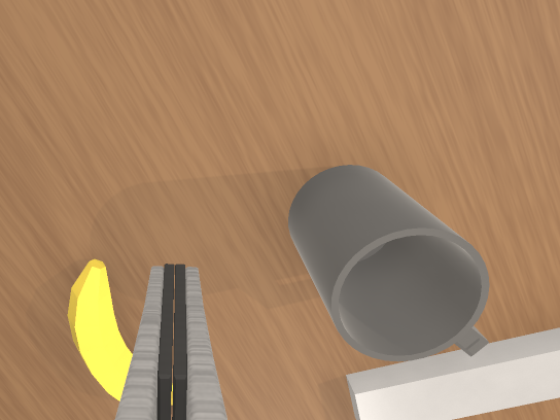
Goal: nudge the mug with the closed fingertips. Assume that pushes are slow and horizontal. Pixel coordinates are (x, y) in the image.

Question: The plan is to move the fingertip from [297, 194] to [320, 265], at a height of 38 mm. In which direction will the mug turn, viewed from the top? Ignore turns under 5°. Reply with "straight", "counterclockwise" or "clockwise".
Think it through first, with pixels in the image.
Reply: In the image, it goes mostly down.
The center of mass is at [374, 252].
The push's line passes left of the center of mass.
Pushing down, left of the center of mass, turns it counterclockwise.
Answer: counterclockwise
